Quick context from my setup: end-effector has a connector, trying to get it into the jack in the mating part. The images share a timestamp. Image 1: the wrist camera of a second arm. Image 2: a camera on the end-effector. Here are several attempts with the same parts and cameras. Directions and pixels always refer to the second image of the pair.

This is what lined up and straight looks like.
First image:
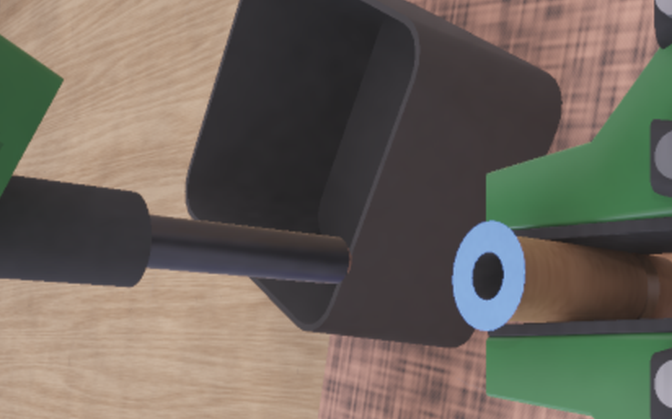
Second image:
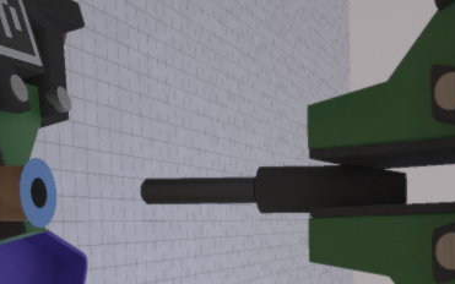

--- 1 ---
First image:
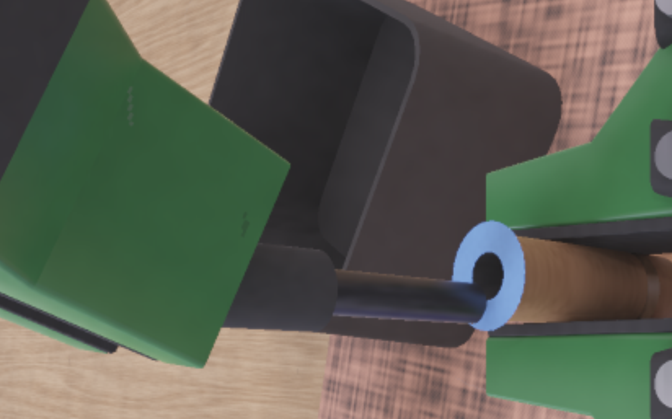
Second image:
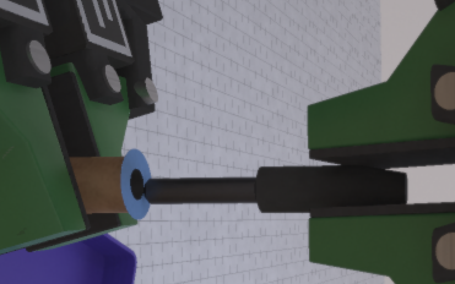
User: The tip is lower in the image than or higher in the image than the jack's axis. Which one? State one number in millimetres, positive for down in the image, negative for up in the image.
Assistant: 1.1

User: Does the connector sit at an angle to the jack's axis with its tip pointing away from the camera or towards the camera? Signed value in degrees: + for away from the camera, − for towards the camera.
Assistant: 0

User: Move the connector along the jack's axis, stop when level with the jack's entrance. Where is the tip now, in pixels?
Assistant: [144, 191]

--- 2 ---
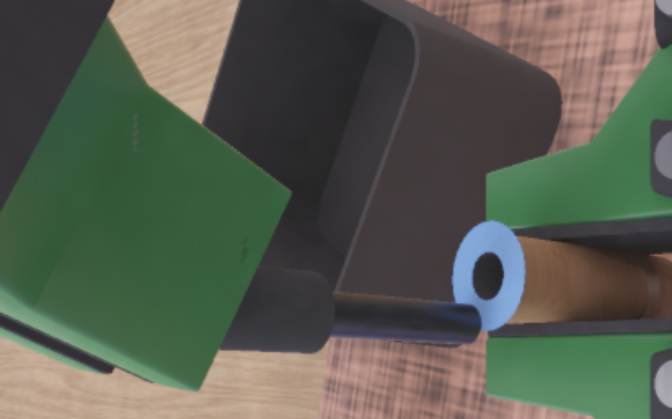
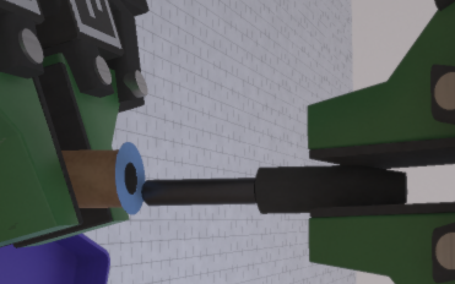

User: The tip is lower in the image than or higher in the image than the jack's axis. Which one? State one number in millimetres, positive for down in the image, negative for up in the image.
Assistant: 2.2

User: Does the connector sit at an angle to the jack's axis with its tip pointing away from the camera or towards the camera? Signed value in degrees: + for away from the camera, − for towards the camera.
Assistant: 1

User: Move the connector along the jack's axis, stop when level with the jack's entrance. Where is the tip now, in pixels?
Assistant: [143, 193]

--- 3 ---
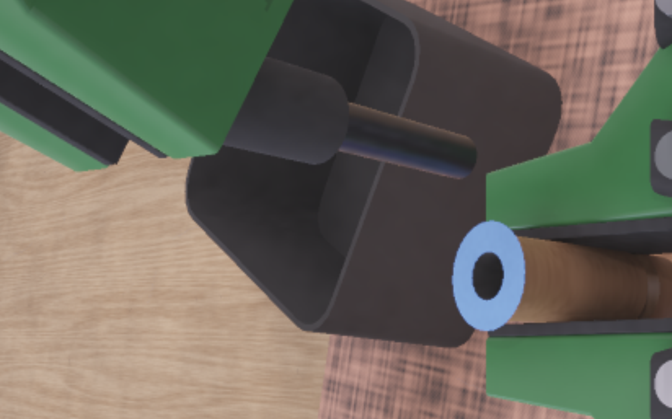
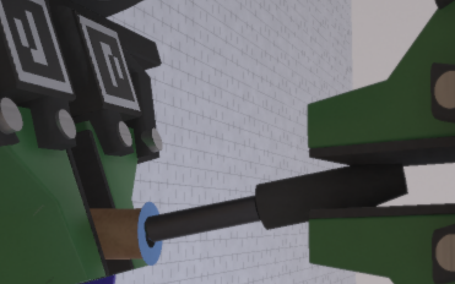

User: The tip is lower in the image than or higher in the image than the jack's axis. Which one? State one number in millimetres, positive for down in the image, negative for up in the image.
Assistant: -0.6

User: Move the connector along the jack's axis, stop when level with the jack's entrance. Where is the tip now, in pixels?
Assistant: [123, 230]
